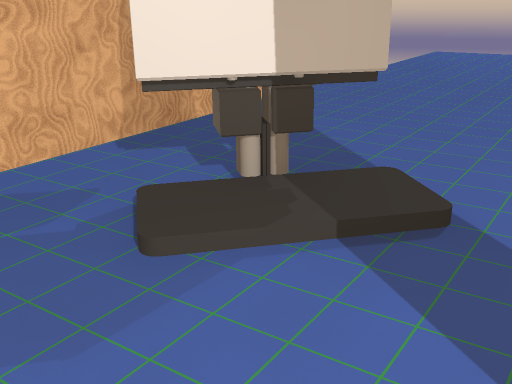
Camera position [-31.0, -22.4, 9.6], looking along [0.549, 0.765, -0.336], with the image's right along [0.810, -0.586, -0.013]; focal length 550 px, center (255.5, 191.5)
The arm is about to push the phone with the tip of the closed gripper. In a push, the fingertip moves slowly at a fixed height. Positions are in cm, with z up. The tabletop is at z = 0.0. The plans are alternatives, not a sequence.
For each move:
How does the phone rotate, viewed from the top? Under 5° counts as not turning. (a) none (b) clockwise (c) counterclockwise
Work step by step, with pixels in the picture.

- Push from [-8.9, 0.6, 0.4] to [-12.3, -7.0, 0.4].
Center of mass: [287, 204]
Path: [332, 157] to [392, 205]
Looking along the push, its line passes 4.6 cm left of the center of mass.
Pushing on the left turns it clockwise.
Answer: b

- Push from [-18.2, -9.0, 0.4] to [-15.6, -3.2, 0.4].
Center of mass: [287, 204]
Path: [327, 256] to [283, 198]
Looking along the push, its line passes 0.1 cm right of the center of mass.
That leaves almost no lever to turn it.
Answer: a

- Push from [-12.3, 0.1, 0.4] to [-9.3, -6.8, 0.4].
Center of mass: [287, 204]
Path: [292, 169] to [430, 191]
Looking along the push, its line passes 5.0 cm left of the center of mass.
Pushing on the left turns it clockwise.
Answer: b

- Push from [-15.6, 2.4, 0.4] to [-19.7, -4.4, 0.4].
Center of mass: [287, 204]
Path: [220, 170] to [225, 226]
Looking along the push, its line passes 2.9 cm right of the center of mass.
Pushing on the right turns it counterclockwise.
Answer: c

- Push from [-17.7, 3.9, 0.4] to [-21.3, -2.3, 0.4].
Center of mass: [287, 204]
Path: [175, 171] to [168, 220]
Looking along the push, its line passes 5.4 cm right of the center of mass.
Pushing on the right turns it counterclockwise.
Answer: c
